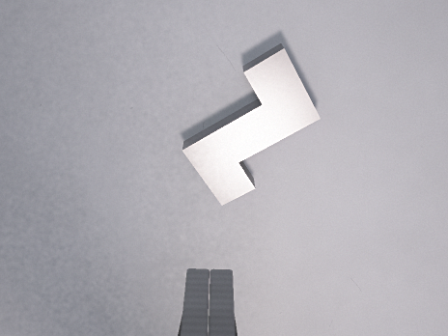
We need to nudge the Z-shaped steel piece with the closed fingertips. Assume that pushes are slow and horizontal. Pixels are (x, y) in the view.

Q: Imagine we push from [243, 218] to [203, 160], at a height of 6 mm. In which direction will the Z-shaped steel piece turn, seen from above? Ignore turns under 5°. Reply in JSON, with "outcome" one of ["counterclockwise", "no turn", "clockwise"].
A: {"outcome": "clockwise"}

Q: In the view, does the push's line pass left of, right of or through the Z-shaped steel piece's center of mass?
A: Left of it

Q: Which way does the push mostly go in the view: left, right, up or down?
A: up
